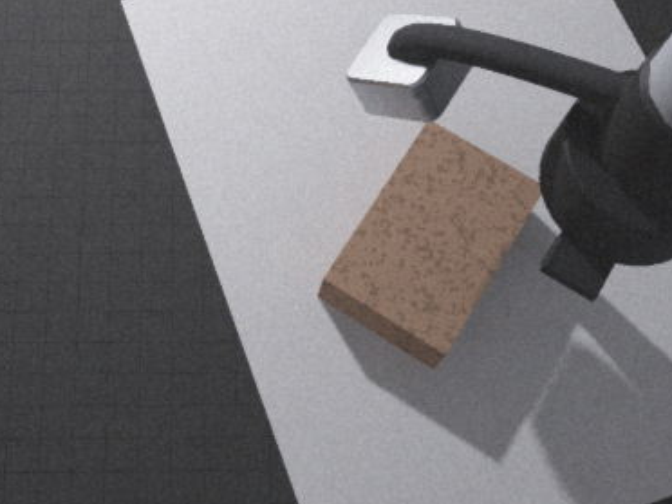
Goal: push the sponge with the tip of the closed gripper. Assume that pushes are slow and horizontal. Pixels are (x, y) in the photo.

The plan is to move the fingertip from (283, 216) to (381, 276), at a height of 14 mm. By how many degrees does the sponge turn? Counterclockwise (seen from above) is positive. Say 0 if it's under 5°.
19
